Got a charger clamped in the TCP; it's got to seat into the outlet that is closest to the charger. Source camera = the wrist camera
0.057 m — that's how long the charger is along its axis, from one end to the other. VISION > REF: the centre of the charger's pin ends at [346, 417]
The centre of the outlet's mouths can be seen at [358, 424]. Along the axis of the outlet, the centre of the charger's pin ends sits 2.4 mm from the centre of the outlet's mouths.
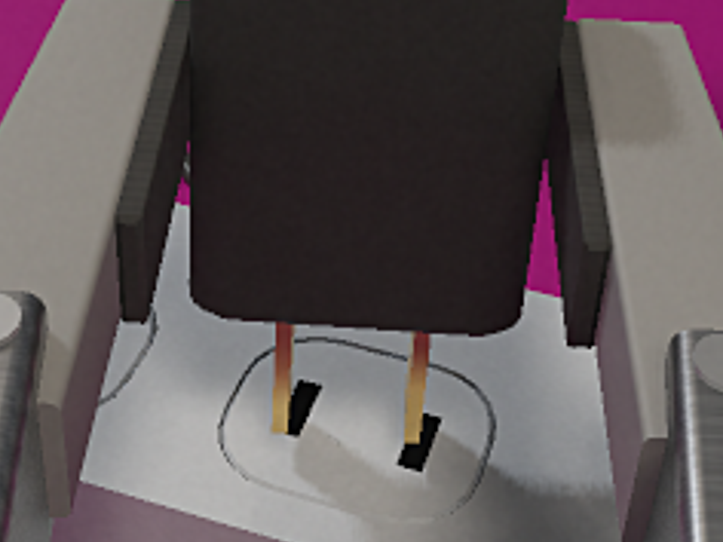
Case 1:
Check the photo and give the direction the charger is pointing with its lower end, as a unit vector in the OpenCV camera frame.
[-0.07, 0.86, 0.50]
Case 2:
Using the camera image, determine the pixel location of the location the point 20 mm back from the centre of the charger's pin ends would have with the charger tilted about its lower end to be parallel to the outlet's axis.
[355, 262]
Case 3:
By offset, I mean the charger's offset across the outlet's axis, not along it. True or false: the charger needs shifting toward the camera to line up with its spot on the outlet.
False
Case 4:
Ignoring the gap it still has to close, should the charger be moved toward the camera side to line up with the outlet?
No
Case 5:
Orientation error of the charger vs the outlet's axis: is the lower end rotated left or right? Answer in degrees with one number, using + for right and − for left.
-1
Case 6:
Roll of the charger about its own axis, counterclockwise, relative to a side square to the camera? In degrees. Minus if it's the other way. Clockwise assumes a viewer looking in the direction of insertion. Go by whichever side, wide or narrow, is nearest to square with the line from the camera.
1
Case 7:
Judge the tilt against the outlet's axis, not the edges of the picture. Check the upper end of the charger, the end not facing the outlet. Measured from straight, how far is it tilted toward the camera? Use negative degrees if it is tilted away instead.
-4°
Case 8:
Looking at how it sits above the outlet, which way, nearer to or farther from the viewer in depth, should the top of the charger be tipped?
Toward the viewer
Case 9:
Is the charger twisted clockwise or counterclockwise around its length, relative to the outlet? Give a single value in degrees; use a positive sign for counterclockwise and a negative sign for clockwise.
16
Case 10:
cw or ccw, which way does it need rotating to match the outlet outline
cw
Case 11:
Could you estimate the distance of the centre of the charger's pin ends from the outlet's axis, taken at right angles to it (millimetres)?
1.8
